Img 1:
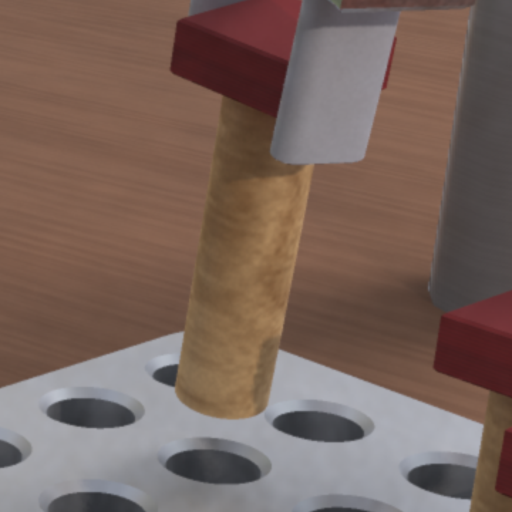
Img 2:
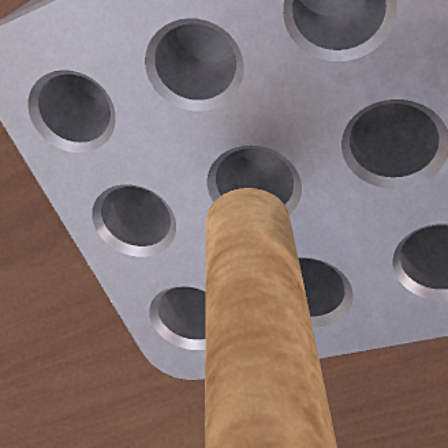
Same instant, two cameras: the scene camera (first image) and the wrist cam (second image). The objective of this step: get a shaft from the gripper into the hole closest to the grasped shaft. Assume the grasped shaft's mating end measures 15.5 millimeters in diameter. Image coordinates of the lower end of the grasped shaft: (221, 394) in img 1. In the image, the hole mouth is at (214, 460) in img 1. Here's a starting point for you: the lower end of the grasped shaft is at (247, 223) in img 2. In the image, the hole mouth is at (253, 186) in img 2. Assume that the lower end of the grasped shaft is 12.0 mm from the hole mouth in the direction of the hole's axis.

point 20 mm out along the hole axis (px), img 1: (226, 350)
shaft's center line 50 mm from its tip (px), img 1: (270, 118)
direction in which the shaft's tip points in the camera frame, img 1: [-0.04, 0.85, 0.52]
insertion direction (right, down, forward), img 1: [-0.02, 0.92, 0.39]
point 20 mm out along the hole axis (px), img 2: (244, 252)
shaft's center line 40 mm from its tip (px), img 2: (269, 438)
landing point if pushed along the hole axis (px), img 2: (253, 186)
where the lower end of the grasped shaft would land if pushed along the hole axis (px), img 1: (214, 459)

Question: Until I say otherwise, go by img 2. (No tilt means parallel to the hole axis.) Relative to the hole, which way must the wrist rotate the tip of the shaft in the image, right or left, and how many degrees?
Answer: Right, 8.7 degrees

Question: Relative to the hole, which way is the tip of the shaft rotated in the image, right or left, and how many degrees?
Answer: Left, 8.7 degrees

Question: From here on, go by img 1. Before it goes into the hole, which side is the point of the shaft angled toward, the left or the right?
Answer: It's angled toward the left.

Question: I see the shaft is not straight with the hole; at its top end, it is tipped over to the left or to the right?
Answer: It is tipped to the right.

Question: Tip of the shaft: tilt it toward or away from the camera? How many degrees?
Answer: Toward, 8.1°

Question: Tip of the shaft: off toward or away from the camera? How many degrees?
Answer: Away, 8.1°
